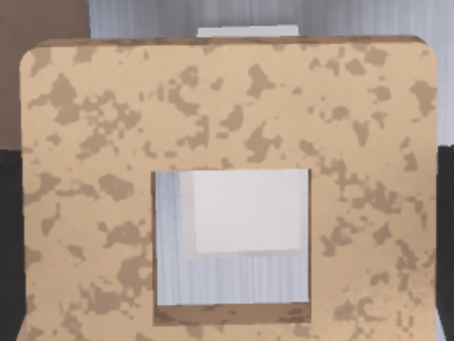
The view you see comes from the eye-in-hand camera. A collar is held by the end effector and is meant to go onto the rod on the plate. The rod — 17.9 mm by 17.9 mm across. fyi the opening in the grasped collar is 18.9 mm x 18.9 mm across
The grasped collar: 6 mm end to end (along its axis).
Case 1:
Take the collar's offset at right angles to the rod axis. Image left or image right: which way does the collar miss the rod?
Image left
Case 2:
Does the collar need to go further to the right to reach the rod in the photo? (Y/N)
Y
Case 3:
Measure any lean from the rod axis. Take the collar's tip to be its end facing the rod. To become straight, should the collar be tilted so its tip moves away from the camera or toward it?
It should be tilted so its tip moves toward the camera.
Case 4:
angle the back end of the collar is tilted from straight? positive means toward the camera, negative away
+7.3°
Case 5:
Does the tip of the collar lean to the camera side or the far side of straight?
It leans to the far side, by 7.3°.
